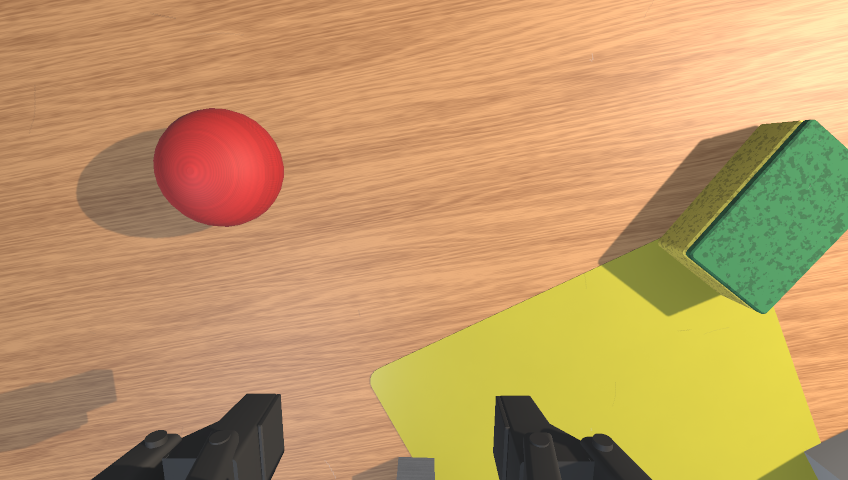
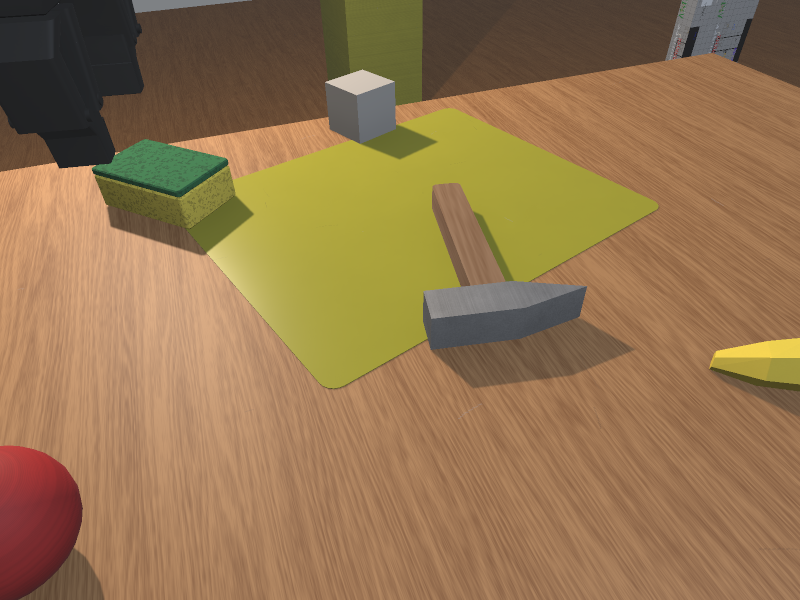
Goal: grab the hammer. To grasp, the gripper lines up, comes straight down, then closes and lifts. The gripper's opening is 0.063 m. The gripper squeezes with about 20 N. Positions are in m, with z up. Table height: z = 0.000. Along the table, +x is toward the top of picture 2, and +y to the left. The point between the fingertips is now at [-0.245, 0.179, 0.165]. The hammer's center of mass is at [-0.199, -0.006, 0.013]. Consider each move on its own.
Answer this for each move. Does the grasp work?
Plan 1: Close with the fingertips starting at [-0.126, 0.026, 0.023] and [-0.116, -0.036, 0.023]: No
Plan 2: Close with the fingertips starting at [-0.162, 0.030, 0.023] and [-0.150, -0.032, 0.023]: No
